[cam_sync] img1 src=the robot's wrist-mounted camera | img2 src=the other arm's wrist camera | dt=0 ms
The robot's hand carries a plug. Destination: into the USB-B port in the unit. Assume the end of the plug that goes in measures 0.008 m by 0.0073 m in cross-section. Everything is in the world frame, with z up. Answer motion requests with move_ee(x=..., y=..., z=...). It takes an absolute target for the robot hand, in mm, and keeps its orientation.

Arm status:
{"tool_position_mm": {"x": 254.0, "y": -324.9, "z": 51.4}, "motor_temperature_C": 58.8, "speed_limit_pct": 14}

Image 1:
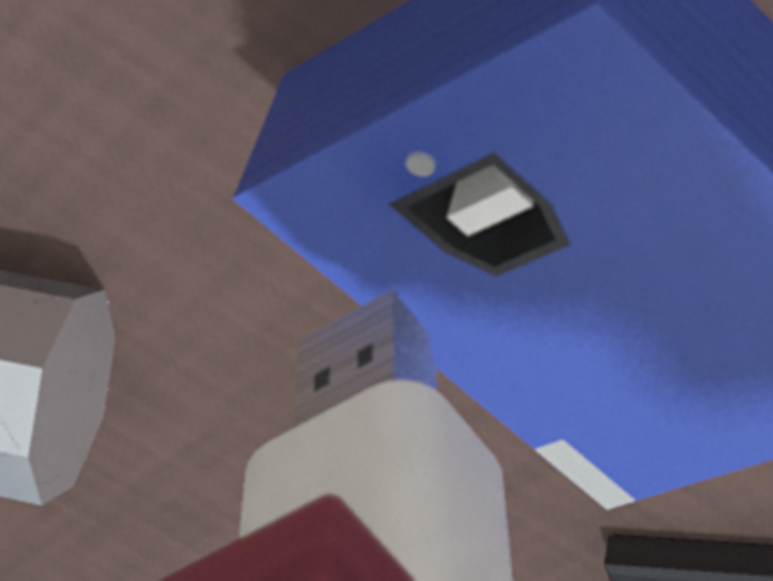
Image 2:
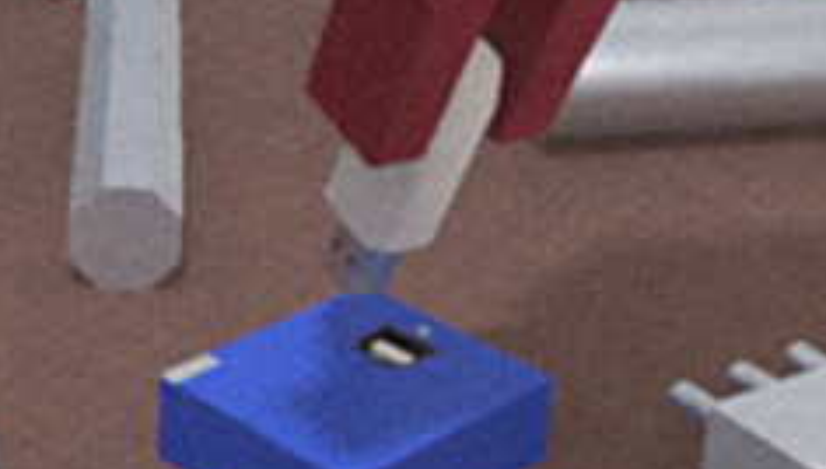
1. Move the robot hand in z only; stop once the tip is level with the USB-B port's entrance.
move_ee(x=254.0, y=-324.9, z=43.5)
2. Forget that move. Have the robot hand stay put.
move_ee(x=254.0, y=-324.9, z=51.4)
